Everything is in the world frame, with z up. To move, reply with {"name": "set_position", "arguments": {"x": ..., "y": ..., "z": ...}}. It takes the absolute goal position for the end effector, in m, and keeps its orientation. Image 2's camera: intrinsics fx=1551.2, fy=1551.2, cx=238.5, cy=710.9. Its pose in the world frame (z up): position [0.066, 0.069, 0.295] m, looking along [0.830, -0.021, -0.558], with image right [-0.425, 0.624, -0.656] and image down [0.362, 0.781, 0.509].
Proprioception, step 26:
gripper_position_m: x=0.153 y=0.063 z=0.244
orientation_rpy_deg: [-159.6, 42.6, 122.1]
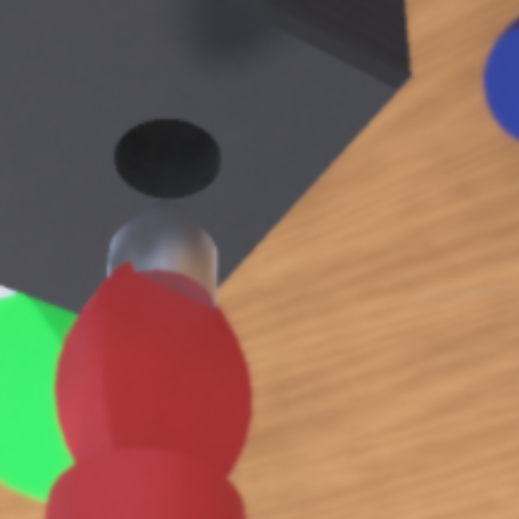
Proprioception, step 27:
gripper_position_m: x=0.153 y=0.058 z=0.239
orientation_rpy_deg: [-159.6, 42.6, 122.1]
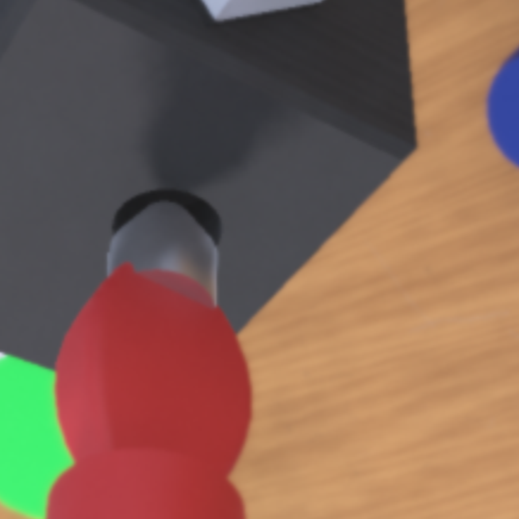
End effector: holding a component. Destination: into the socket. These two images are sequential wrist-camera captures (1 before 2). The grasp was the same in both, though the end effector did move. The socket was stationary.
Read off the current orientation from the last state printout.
[-159.6, 42.6, 122.1]
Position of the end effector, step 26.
x=0.153 y=0.063 z=0.244
